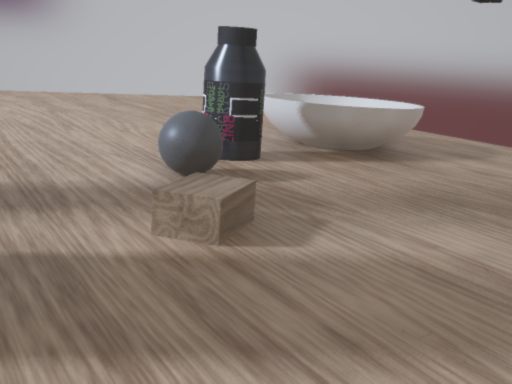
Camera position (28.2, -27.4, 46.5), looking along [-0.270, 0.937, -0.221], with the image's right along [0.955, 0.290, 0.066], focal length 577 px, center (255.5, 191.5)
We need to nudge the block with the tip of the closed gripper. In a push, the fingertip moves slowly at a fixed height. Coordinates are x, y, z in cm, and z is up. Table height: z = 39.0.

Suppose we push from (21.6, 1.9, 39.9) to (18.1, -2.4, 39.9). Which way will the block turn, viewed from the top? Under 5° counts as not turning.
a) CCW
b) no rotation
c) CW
a
